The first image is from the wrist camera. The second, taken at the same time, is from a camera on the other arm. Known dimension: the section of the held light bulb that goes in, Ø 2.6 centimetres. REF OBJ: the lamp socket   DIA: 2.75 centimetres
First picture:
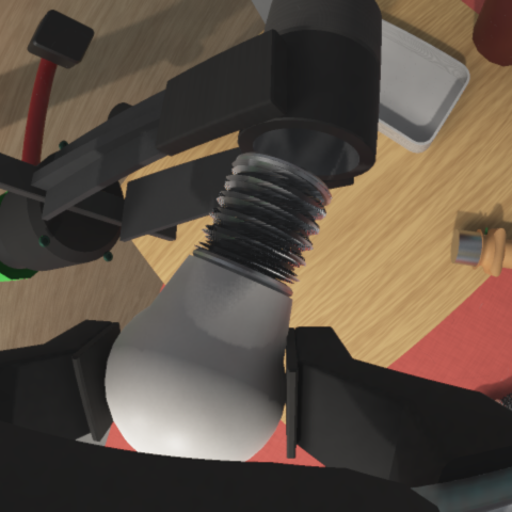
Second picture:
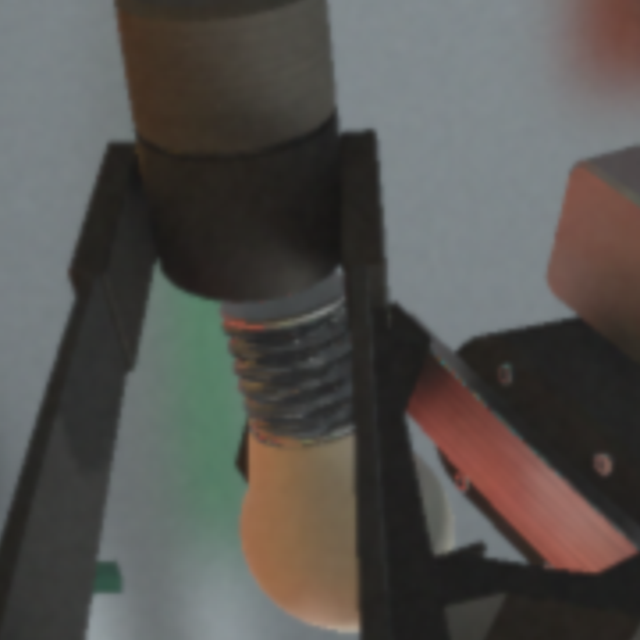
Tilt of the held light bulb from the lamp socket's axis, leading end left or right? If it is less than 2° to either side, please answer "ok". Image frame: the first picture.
right
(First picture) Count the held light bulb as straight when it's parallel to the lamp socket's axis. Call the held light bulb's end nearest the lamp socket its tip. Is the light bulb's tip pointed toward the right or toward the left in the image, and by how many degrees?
Toward the right, 14°
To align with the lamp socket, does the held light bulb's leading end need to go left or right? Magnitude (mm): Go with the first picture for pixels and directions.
right, 4.4 mm
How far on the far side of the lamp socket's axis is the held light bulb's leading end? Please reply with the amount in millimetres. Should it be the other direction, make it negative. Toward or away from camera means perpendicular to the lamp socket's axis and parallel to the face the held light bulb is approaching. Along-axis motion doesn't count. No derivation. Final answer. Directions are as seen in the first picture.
-2.6
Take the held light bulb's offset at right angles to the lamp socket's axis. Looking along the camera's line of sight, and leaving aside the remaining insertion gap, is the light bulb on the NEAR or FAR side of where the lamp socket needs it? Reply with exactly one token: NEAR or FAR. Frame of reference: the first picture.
NEAR
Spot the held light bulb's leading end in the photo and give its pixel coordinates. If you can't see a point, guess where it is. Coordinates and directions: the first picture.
(284, 178)
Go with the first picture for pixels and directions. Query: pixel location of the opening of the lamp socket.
(305, 154)
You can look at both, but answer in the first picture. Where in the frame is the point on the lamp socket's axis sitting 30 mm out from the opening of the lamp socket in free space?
(288, 270)
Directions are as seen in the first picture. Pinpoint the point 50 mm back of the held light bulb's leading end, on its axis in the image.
(201, 371)
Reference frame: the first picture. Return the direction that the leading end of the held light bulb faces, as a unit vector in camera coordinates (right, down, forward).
[0.39, -0.91, 0.13]
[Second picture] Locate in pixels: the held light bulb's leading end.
(283, 293)
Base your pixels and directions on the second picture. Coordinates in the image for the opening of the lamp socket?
(254, 250)
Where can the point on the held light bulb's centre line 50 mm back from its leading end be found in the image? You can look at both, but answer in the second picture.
(343, 515)
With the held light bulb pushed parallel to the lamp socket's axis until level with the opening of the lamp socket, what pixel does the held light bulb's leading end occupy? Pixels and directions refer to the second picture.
(278, 255)
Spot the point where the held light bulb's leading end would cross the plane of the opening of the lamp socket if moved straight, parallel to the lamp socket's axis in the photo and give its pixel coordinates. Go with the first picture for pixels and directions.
(289, 147)
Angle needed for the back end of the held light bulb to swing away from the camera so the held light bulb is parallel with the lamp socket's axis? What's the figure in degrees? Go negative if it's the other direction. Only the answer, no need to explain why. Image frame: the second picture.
13
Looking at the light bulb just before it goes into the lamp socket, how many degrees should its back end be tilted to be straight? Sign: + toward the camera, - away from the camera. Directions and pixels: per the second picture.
-13°
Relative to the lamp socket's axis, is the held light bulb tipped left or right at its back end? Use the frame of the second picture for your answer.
right
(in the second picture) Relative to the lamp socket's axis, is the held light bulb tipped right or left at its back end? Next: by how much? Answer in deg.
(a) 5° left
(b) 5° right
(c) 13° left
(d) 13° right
b
